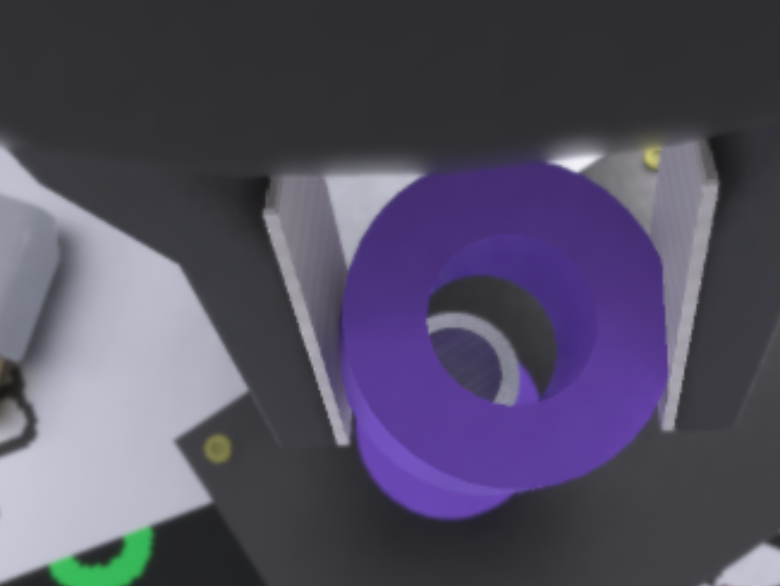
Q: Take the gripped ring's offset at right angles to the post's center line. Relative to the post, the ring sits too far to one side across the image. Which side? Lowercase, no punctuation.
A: right
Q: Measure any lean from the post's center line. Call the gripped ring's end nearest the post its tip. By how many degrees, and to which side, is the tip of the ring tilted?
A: 9° to the left
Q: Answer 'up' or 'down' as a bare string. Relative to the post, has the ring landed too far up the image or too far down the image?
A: up
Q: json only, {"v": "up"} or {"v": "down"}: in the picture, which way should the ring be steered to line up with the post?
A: {"v": "down"}
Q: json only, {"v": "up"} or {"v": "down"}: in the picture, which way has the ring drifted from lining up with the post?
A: {"v": "up"}
